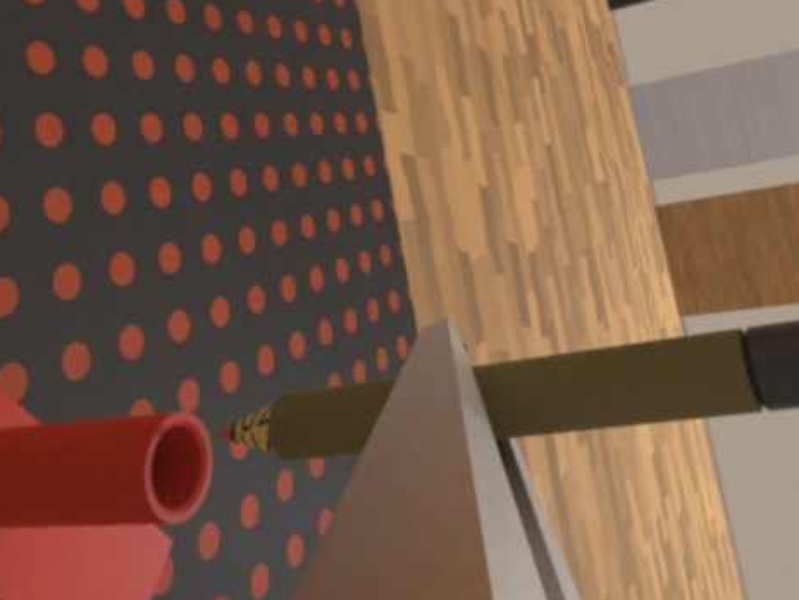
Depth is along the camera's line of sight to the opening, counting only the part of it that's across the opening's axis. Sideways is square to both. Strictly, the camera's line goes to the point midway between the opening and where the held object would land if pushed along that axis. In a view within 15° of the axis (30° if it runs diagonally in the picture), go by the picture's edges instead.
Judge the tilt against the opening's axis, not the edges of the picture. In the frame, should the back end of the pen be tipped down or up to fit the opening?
down
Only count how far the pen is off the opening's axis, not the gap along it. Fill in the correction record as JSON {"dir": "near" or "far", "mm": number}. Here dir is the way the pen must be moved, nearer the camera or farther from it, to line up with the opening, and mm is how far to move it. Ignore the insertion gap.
{"dir": "near", "mm": 5}
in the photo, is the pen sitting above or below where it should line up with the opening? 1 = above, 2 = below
1
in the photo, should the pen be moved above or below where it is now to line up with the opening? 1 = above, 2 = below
2
